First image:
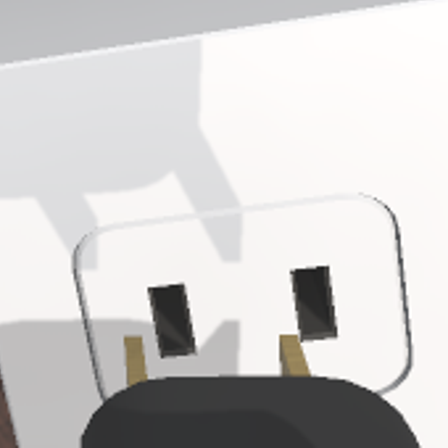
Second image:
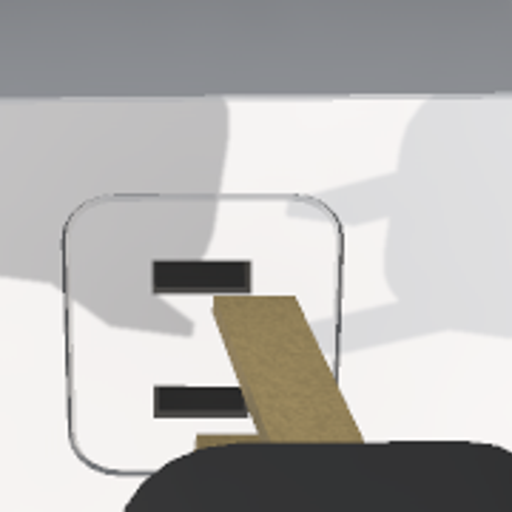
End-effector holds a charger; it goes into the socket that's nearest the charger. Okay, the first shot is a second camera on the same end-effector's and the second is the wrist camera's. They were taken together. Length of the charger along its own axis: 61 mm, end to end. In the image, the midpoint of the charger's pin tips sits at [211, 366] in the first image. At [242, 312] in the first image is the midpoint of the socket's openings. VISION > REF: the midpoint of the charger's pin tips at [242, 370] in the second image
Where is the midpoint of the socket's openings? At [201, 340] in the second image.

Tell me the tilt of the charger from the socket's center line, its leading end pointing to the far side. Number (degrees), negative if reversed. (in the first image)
8

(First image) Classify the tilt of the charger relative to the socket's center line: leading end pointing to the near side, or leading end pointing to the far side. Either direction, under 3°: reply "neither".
Far side

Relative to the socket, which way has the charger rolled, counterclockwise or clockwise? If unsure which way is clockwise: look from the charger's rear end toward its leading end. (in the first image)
Clockwise

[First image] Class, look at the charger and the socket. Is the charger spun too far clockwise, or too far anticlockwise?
clockwise

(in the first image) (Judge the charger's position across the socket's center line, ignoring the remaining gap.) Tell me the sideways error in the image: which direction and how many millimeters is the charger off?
Left, 3.8 mm

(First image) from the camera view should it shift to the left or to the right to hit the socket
to the right

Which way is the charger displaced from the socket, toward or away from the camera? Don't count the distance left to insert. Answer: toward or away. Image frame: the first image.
toward

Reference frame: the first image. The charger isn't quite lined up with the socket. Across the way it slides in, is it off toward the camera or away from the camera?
toward

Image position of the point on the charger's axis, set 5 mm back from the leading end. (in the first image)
[219, 405]

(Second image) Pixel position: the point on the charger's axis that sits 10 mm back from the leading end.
[278, 465]

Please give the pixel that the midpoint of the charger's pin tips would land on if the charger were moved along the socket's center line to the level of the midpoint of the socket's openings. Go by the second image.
[231, 301]

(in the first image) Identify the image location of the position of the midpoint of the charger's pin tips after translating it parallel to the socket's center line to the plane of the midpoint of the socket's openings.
[195, 296]

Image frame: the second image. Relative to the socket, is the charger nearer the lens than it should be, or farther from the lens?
Nearer

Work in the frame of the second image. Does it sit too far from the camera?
No.

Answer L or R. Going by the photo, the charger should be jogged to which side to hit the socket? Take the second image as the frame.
L

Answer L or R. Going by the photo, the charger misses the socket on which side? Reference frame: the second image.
R
